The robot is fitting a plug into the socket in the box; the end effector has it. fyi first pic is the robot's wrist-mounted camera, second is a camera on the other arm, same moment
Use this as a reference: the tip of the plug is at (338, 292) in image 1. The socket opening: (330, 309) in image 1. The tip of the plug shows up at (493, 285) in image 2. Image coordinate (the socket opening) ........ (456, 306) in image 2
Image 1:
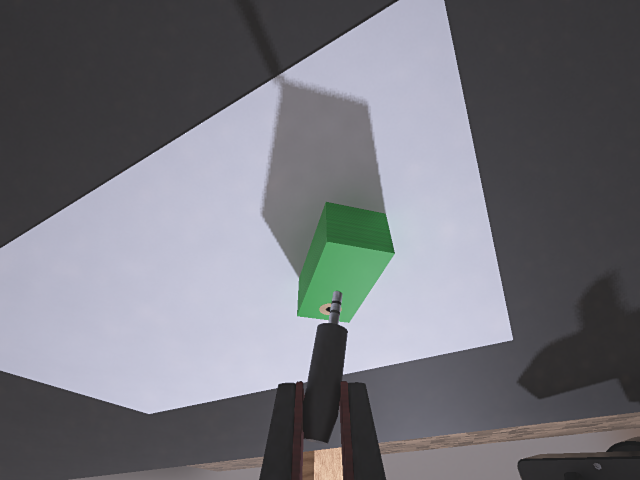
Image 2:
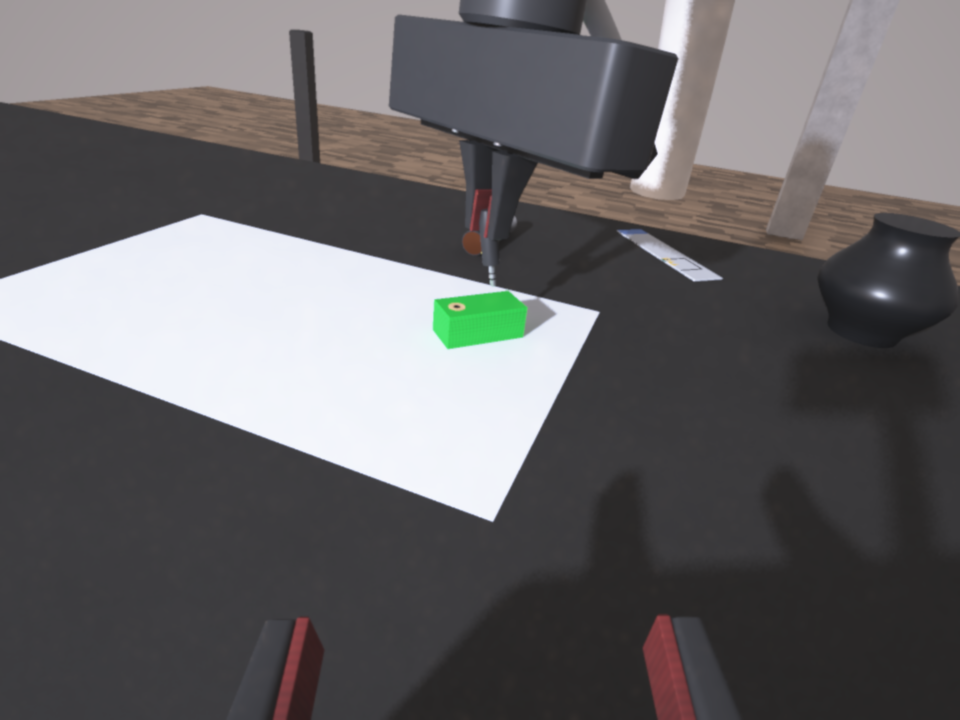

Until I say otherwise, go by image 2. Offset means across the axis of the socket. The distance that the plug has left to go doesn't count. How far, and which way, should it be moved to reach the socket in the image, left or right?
20 mm left
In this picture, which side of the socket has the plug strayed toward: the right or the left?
It has strayed toward the right.
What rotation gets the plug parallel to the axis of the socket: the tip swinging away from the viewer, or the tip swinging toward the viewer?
Away
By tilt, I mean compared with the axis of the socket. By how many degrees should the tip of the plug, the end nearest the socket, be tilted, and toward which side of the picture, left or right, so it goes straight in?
10.5° to the left
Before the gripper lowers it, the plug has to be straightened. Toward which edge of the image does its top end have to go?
Right
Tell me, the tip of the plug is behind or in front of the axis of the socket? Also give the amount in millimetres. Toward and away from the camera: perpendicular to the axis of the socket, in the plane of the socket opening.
Behind, 16 mm
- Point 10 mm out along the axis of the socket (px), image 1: (331, 330)
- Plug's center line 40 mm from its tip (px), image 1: (319, 418)
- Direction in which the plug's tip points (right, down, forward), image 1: [0.17, -0.77, 0.61]
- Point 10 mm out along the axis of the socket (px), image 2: (458, 291)
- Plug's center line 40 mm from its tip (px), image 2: (487, 219)
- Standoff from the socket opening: 8 mm
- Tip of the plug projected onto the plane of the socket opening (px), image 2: (491, 298)
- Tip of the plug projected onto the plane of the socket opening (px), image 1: (337, 273)
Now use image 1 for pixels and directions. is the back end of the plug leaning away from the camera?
yes
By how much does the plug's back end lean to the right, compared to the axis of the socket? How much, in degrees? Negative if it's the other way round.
-10.2
